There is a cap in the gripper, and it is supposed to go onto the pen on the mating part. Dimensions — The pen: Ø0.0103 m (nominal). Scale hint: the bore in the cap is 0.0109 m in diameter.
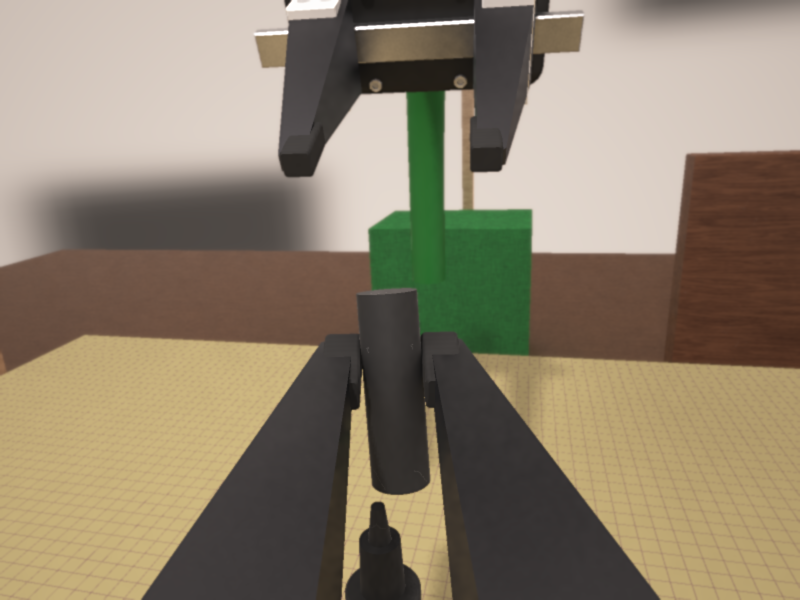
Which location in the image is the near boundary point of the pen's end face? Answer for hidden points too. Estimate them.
(377, 510)

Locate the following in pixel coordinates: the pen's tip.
(377, 505)

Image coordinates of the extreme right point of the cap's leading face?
(430, 479)

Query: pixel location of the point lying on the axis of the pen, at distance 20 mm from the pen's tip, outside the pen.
(372, 423)

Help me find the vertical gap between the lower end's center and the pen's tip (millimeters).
3.7

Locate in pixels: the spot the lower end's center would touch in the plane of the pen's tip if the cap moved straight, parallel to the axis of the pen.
(401, 496)

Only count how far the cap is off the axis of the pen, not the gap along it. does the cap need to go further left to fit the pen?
yes

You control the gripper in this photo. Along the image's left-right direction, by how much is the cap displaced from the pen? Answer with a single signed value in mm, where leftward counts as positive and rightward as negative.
-5.4 mm

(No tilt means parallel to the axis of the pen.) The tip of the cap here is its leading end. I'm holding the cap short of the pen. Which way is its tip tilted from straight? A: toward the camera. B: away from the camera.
A

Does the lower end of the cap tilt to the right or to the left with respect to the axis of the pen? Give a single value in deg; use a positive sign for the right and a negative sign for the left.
1.3

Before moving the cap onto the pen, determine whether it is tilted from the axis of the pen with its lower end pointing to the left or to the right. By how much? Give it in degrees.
1.3 degrees right

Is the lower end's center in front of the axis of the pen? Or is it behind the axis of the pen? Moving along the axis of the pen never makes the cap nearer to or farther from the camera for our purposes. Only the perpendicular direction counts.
Behind

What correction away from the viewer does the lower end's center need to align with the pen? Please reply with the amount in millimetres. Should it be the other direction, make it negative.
-2.6

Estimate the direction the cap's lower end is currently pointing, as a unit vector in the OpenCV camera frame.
[0.07, 0.99, 0.10]

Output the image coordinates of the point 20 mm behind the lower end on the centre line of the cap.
(394, 393)

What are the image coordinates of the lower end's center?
(401, 482)
